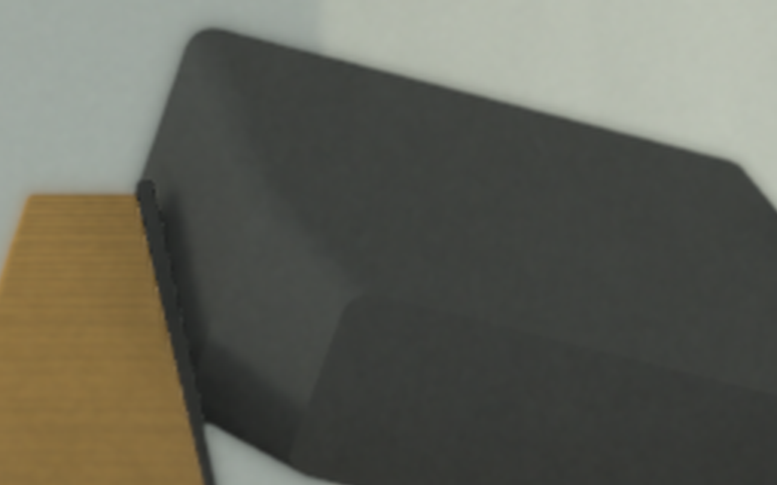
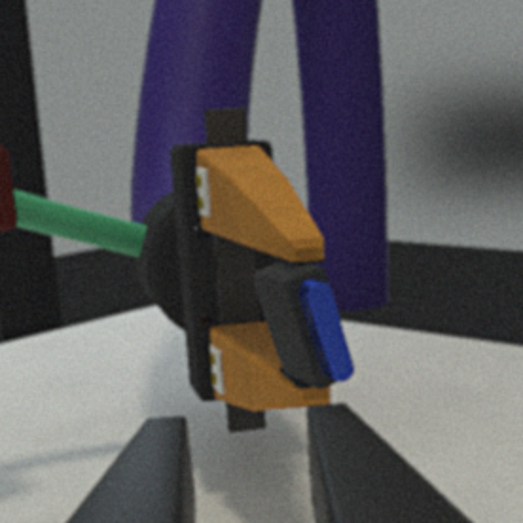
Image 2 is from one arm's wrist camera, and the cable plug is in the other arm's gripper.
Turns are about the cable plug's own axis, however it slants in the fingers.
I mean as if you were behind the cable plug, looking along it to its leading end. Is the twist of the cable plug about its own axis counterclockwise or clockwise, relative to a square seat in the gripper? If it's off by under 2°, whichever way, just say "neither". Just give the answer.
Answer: clockwise
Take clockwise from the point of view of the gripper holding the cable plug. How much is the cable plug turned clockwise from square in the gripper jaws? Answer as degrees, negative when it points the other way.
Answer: 15
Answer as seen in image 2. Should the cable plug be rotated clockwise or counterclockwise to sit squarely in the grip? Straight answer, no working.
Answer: clockwise
